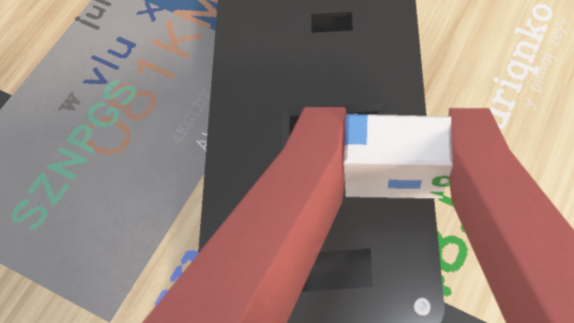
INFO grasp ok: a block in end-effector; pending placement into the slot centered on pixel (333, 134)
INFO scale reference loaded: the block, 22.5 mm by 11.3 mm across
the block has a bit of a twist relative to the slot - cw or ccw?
cw

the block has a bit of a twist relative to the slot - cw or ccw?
cw

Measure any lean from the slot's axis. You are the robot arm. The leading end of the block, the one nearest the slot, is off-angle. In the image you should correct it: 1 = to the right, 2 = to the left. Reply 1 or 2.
1

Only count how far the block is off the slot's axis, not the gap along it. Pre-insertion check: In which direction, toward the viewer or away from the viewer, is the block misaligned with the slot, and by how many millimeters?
Toward the viewer, 19 mm

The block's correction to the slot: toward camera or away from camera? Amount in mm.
Away from camera, 19 mm.

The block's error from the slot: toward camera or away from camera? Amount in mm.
Toward camera, 19 mm.

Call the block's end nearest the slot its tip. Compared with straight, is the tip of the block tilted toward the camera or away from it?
The tip is tilted 2° toward the camera.

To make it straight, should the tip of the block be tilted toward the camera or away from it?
The tip should be tilted 2° away from the camera.

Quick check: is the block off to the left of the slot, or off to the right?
It's off to the right.

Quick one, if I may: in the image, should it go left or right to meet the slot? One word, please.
left

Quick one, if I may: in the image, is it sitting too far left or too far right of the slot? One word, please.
right
